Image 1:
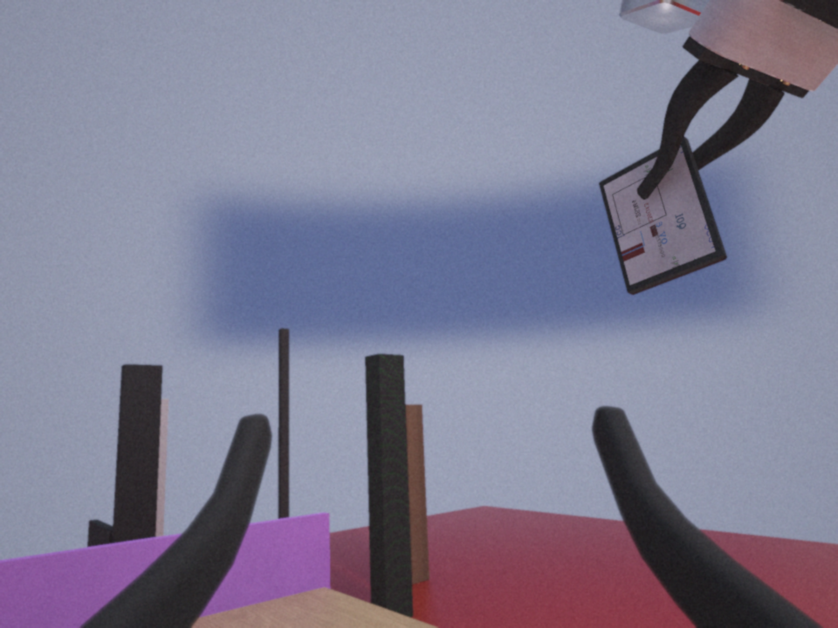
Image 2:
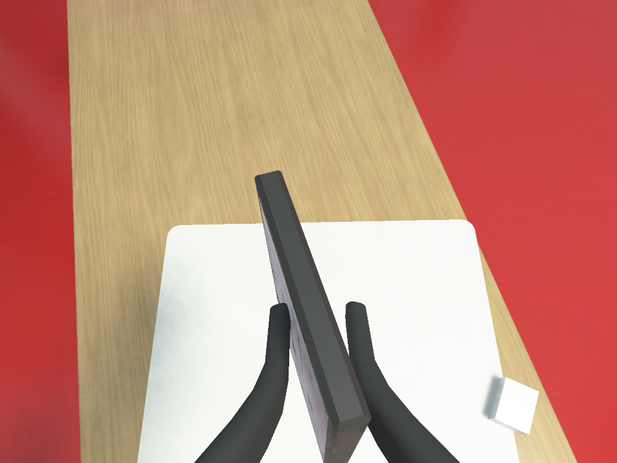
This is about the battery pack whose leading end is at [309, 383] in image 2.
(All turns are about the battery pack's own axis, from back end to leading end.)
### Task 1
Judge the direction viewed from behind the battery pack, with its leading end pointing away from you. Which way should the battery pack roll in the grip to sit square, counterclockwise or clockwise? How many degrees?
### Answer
clockwise, 16.2°

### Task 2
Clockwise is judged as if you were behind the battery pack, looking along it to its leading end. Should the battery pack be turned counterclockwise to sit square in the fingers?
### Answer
no

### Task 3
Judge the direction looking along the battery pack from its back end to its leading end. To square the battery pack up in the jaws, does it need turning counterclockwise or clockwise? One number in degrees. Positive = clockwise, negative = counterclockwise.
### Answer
16.2
